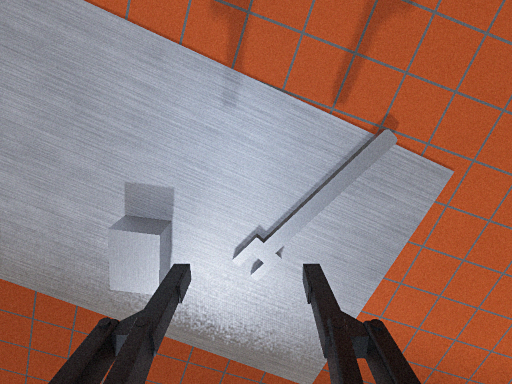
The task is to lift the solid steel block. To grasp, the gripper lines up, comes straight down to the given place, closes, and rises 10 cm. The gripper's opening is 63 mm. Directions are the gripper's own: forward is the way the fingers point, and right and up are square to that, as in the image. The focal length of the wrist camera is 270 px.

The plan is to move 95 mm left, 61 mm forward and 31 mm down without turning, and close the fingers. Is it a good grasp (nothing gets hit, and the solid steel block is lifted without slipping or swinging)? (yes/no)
yes

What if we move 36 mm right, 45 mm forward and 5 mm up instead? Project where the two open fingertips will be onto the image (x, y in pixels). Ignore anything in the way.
[255, 229] and [344, 229]

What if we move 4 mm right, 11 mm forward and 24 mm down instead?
[205, 293] and [305, 294]

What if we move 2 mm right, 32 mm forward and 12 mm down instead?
[206, 260] and [298, 260]

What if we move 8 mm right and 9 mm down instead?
[206, 284] and [316, 285]

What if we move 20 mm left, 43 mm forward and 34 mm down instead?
[183, 277] and [266, 277]

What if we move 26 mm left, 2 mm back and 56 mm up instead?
[128, 176] and [253, 174]

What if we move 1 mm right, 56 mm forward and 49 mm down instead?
[214, 283] and [291, 283]

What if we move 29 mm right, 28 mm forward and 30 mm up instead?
[243, 203] and [343, 203]
